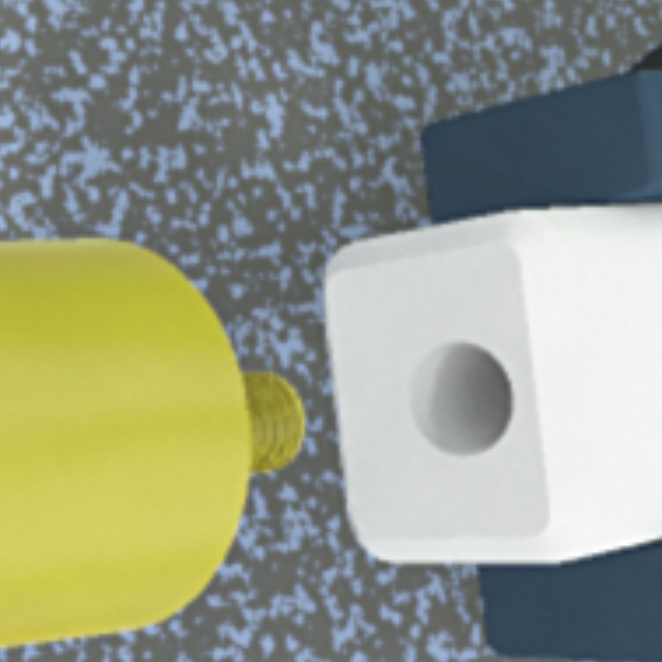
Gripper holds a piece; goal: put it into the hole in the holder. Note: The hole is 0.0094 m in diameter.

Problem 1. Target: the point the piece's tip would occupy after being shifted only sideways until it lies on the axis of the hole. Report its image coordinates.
[305, 422]
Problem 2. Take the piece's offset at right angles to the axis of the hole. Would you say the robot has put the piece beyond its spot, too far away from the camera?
Yes
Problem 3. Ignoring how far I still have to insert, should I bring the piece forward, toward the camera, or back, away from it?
I should bring it forward.
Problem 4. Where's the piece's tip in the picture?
[265, 421]
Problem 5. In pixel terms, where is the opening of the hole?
[459, 399]
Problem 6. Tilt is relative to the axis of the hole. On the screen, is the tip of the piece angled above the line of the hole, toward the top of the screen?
No
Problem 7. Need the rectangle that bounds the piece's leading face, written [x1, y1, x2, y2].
[226, 372, 306, 470]
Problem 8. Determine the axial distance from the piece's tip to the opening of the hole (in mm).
18.6
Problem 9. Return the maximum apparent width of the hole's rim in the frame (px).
116
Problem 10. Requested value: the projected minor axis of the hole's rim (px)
103
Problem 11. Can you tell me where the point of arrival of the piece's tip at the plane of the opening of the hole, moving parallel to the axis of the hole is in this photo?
[418, 399]
